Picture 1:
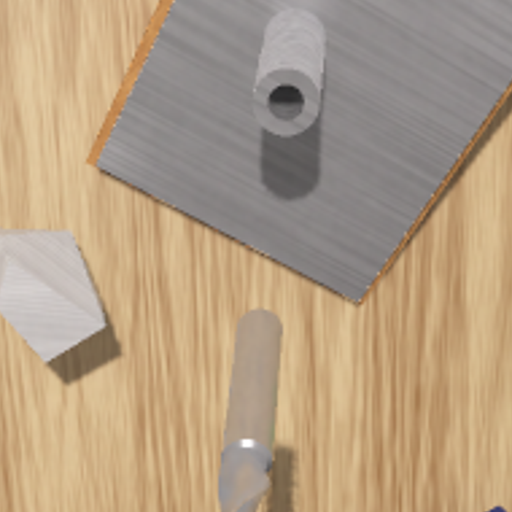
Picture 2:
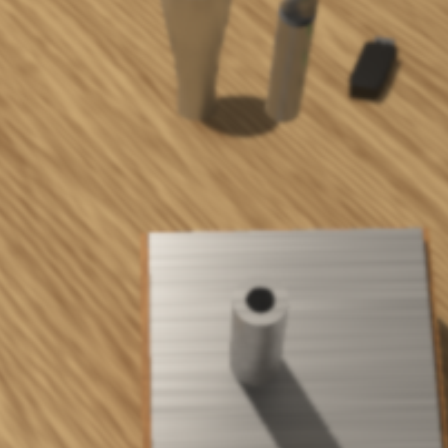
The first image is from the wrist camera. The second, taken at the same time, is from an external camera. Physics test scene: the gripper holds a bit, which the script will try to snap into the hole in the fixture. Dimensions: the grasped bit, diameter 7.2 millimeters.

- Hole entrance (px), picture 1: (286, 102)
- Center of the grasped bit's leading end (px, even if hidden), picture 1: (260, 326)
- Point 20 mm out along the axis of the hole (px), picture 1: (280, 141)
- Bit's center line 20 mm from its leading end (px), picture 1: (252, 400)
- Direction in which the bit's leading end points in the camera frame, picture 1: [0.10, -0.68, 0.72]
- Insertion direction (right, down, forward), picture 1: [0.11, -0.66, 0.74]
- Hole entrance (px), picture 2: (260, 300)
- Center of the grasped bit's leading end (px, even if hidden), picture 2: (282, 109)
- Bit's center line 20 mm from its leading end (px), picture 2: (291, 54)
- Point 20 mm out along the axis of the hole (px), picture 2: (263, 263)
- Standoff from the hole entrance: 88.5 mm
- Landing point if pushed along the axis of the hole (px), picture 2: (265, 302)
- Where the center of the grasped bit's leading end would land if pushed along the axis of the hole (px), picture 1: (288, 108)

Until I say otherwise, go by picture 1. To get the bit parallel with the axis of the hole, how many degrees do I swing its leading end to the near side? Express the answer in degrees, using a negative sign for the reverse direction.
-2

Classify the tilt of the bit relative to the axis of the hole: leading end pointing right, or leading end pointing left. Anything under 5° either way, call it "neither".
neither

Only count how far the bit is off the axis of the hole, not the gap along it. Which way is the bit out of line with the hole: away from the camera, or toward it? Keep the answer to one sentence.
It is out of line away from the camera.

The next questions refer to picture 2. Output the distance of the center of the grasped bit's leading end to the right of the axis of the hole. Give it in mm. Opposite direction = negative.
+1.2
